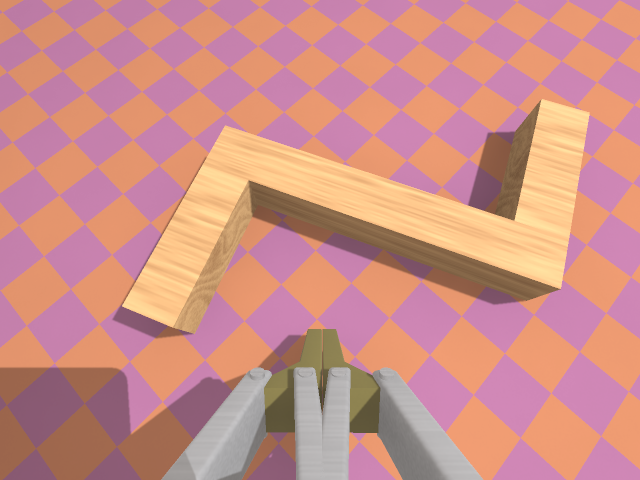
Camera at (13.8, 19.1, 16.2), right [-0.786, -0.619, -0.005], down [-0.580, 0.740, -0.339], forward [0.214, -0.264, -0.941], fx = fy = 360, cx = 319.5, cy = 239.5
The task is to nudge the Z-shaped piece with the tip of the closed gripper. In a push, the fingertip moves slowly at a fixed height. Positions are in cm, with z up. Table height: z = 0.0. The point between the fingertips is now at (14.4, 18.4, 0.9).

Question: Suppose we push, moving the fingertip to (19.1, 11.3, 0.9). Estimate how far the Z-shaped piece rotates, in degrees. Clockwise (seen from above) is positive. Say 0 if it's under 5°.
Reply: 20

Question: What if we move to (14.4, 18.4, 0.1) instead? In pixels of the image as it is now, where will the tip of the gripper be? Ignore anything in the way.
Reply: (322, 348)
